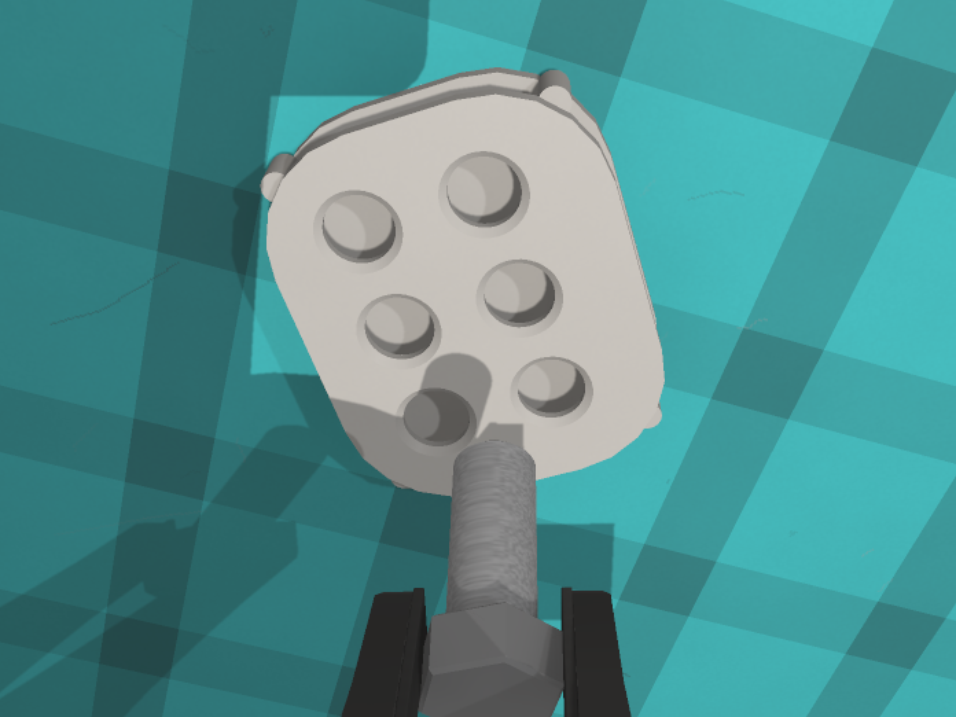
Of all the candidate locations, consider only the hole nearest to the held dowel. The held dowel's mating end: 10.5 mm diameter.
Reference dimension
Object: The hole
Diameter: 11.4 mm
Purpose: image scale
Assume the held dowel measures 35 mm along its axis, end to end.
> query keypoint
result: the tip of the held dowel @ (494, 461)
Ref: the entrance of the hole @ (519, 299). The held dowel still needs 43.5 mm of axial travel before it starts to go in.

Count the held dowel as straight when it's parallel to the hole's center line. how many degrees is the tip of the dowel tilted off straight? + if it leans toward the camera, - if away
+13.5°
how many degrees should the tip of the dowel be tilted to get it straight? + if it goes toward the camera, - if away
-13.5°
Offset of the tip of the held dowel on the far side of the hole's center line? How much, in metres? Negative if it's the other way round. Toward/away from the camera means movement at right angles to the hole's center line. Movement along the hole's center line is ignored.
0.0013
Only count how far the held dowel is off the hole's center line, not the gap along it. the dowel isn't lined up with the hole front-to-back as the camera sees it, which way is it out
back, away from the camera
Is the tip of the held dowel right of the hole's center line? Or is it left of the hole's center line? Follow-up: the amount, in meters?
0.0028 m left
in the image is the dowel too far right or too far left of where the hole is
too far left
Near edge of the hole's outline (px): (520, 266)
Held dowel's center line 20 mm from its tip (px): (492, 588)
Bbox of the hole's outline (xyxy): [483, 266, 555, 330]
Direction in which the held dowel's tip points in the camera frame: [0.01, -0.72, 0.69]
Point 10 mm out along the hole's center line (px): (519, 329)
